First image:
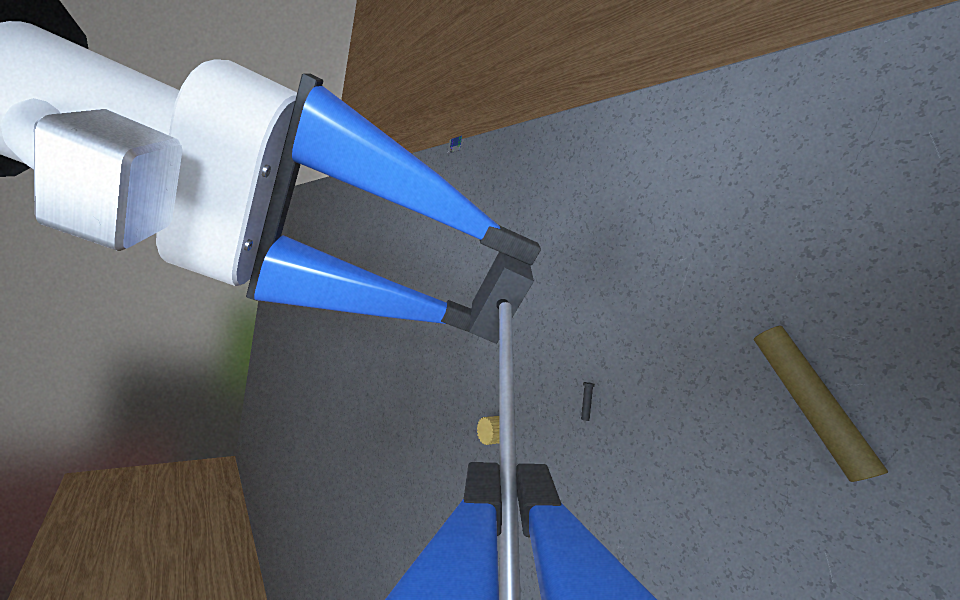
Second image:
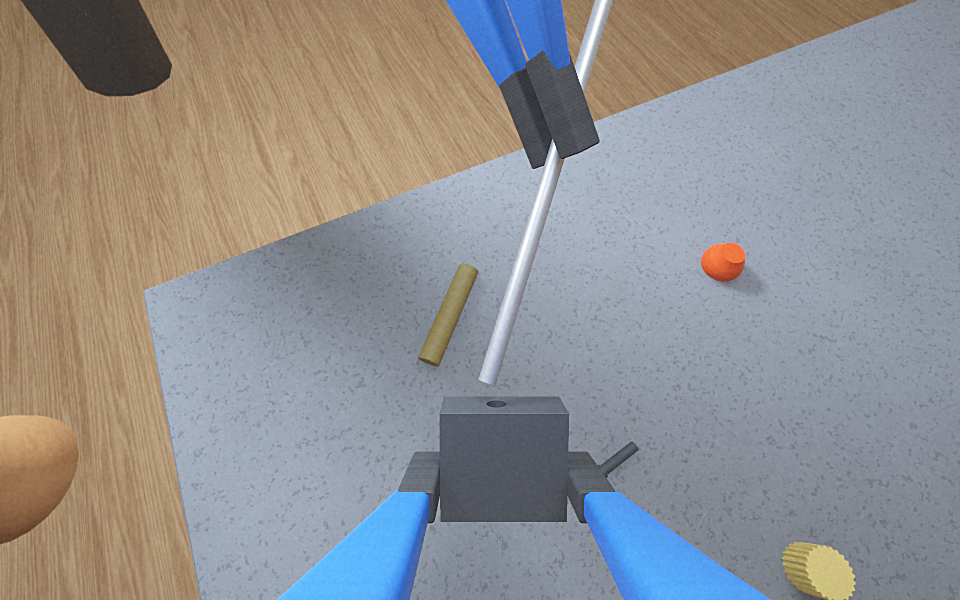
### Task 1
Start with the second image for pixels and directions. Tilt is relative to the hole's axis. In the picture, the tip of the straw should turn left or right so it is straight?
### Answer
right
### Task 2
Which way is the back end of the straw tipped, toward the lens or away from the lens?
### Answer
Away from the lens
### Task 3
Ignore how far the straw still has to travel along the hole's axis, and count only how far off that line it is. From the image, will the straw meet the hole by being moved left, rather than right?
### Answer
No
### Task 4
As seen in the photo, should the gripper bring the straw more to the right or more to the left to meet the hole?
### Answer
It should bring it more to the right.
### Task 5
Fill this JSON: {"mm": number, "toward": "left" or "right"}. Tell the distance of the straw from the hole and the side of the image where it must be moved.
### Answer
{"mm": 3, "toward": "right"}
